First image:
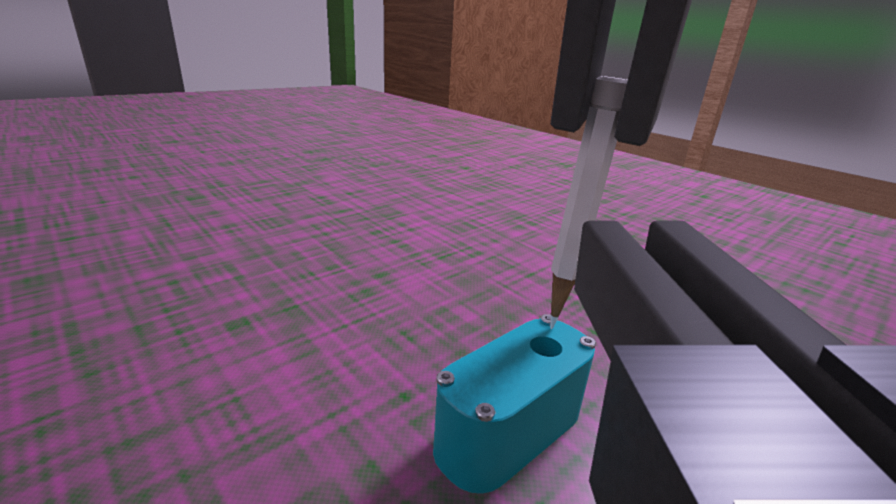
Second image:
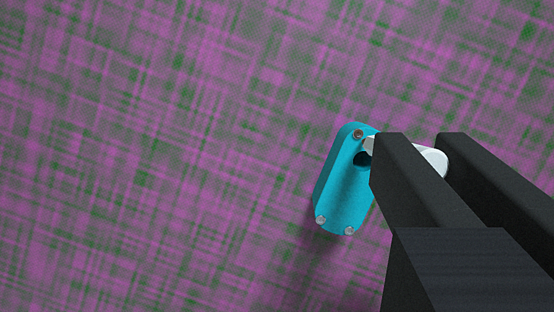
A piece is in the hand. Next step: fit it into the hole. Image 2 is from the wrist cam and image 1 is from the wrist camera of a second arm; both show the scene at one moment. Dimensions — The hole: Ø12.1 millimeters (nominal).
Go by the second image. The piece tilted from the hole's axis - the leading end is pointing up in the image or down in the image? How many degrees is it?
Down, 3.9 degrees
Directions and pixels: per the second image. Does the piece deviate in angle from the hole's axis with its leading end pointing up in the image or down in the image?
Down
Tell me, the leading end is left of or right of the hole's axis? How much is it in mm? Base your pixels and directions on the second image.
Left, 1.4 mm
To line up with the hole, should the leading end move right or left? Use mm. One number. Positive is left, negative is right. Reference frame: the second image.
-1.4
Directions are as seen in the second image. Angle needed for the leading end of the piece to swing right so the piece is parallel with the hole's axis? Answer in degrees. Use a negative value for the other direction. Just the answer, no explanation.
2.2
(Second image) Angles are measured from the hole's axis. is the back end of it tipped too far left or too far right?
right
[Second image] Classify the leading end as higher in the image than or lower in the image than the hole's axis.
Higher
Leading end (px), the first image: (551, 328)
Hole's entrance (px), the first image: (546, 346)
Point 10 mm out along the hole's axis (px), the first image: (550, 324)
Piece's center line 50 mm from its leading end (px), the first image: (582, 208)
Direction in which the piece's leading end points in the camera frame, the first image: [-0.12, 0.91, 0.41]
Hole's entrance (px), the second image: (363, 161)
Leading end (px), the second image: (362, 140)
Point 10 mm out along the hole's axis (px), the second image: (367, 165)
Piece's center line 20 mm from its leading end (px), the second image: (371, 143)
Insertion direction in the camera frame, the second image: [0.05, -0.20, 0.98]
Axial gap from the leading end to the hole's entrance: 0.2 mm
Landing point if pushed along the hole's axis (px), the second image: (362, 140)
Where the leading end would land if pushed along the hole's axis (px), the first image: (551, 328)
